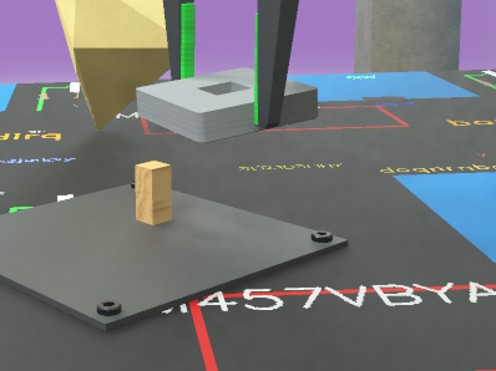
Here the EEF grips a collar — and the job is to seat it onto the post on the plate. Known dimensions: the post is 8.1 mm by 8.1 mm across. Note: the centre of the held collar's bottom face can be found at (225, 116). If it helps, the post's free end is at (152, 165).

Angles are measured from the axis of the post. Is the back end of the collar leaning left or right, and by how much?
Left, 3°

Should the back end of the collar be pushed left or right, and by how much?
Right, 3°

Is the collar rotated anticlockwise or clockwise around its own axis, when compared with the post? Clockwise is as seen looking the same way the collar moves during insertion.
Clockwise

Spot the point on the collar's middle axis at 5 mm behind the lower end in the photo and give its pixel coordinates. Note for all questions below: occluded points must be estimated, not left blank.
(224, 102)

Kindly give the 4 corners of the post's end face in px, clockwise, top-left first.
(134, 165), (154, 160), (171, 165), (151, 169)

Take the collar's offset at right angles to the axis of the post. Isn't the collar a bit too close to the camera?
No

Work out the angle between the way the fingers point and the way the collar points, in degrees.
6 deg

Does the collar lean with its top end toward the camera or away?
toward

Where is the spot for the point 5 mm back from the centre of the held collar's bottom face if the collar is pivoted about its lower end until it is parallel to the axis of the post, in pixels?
(225, 102)

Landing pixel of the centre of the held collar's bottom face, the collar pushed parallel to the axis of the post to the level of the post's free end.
(225, 147)

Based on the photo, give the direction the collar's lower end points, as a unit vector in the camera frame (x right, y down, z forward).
[0.08, 0.96, 0.26]
